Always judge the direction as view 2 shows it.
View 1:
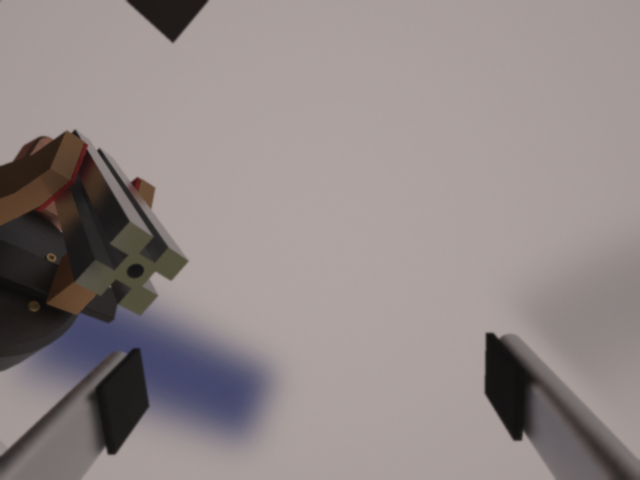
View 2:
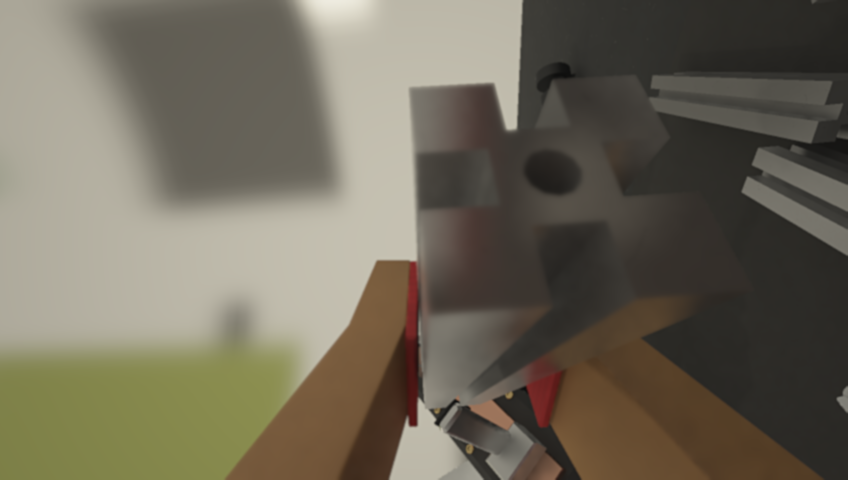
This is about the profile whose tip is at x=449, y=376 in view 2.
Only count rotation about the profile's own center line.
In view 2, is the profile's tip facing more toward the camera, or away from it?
Away
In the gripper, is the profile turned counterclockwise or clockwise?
Counterclockwise
